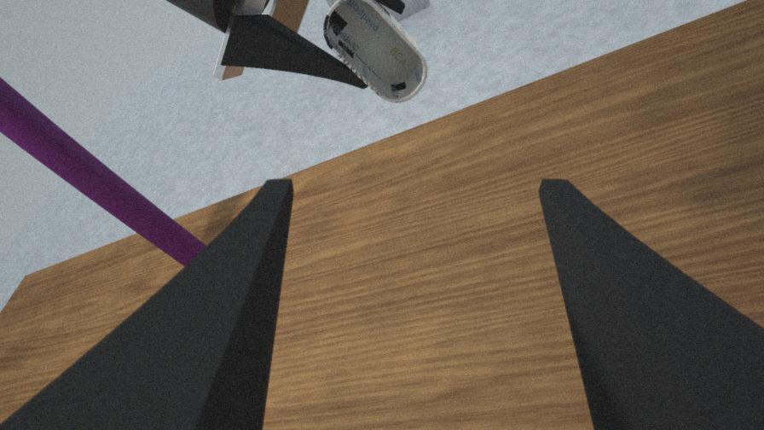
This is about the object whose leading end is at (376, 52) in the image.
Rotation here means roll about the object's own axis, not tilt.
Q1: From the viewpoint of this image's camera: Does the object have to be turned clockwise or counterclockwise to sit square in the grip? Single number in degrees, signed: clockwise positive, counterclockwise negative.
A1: -18.5
